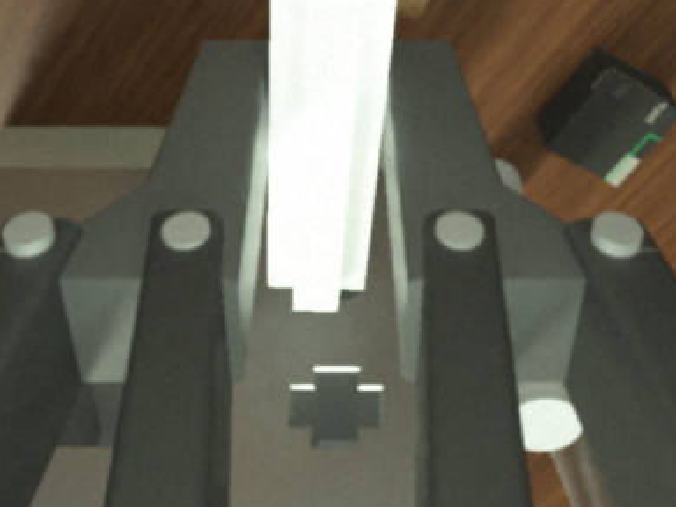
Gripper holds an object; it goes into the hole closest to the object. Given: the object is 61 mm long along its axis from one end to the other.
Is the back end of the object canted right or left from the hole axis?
Right
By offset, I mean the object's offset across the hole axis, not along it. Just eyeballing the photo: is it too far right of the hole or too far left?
It's too far left.
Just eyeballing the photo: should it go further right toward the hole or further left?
It should go further right.
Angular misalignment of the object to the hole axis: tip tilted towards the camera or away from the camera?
Away
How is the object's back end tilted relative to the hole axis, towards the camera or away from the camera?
Towards
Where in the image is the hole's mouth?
(335, 406)
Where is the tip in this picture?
(316, 273)
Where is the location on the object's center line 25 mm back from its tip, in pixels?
(322, 162)
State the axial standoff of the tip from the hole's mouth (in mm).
35.2
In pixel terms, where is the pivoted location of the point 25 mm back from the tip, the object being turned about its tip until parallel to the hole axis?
(311, 147)
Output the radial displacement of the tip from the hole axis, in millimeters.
3.8
